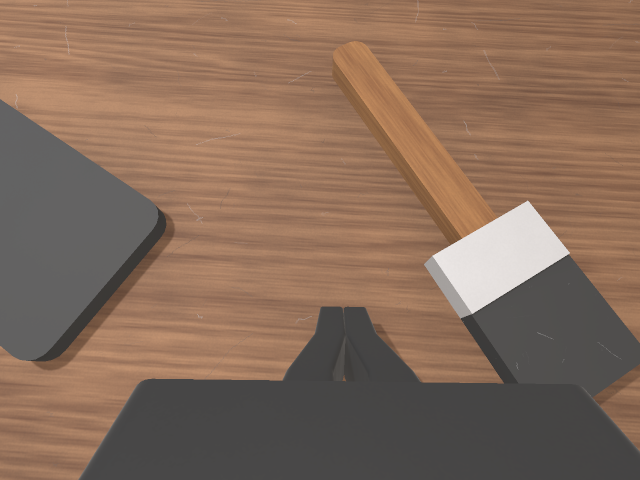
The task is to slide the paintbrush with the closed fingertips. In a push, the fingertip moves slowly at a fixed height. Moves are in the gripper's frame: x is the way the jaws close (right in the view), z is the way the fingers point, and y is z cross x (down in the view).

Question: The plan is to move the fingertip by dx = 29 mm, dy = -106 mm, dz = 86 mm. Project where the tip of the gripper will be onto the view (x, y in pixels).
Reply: (400, 46)

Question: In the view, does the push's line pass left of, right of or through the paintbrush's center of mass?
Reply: Left of it

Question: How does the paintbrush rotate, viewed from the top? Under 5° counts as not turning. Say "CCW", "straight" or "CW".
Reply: CW
